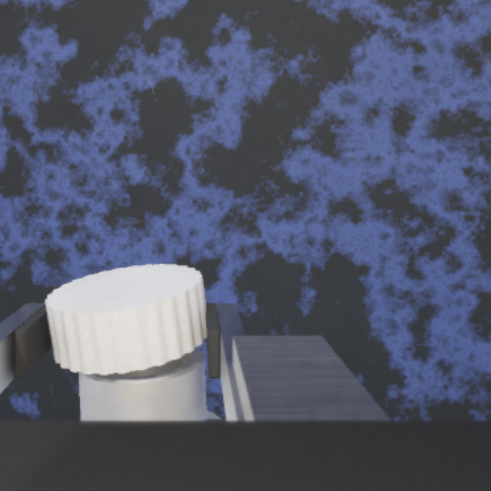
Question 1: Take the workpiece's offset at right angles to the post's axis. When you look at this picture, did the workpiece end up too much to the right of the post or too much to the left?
left
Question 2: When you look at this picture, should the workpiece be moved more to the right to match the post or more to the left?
right
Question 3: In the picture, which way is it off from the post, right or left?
left
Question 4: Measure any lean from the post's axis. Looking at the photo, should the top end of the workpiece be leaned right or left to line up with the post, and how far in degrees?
Right, 5°
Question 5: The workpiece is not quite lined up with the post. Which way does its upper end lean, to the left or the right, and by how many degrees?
To the left, 5°
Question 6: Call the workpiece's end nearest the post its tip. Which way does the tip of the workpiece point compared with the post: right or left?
Right
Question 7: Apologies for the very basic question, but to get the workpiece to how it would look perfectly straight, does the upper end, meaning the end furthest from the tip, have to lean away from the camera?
Yes
